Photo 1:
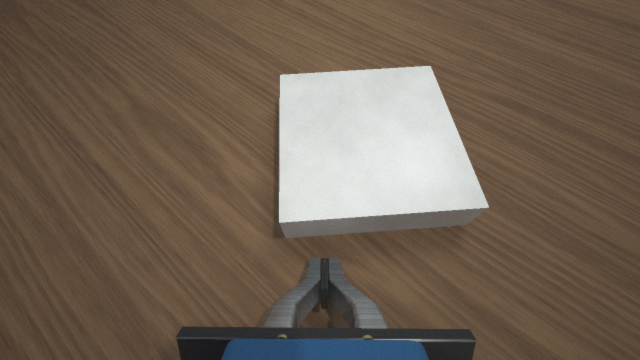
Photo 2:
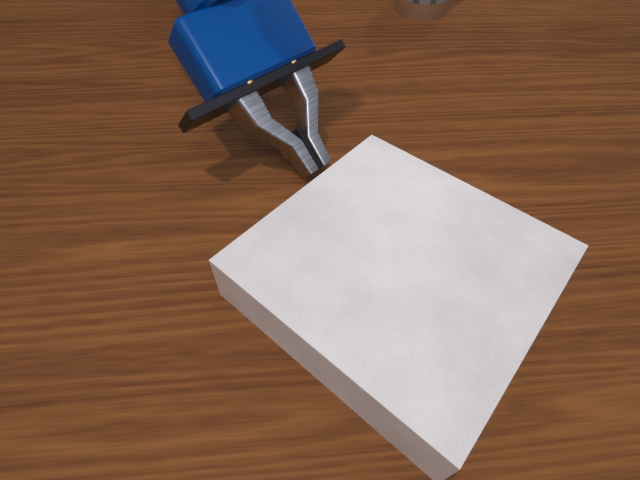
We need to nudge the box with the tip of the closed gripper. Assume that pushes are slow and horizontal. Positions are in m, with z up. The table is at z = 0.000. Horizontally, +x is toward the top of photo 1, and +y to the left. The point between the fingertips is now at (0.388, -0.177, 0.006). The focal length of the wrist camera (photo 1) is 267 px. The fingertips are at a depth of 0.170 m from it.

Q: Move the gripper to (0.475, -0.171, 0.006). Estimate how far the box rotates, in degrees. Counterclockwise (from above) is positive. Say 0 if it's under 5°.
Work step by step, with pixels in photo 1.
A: The push goes from (324, 266) to (316, 153).
In photo 1, it goes mostly up.
The center of mass is at (365, 143). Projected to the push's height, it's at (363, 150).
The push's line passes left of the center of mass.
Pushing up, left of the center of mass, turns it clockwise.
Answer: -27
